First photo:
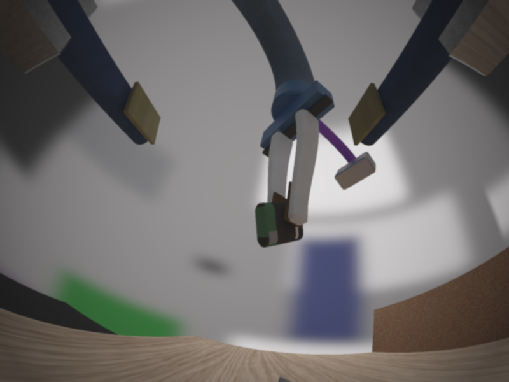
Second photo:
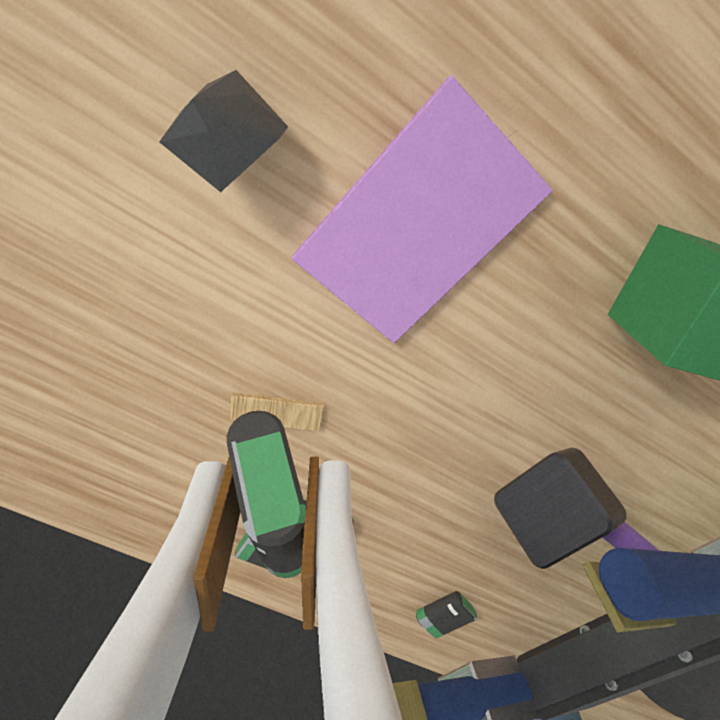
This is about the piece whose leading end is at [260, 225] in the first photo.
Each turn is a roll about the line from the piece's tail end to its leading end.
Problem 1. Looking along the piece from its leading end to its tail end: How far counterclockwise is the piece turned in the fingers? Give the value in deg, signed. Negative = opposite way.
-17

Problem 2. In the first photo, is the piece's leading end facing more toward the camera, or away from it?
toward

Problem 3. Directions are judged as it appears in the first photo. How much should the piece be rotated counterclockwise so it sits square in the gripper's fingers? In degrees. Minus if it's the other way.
17

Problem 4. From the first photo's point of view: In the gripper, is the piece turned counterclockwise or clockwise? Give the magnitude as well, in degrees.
17 deg clockwise
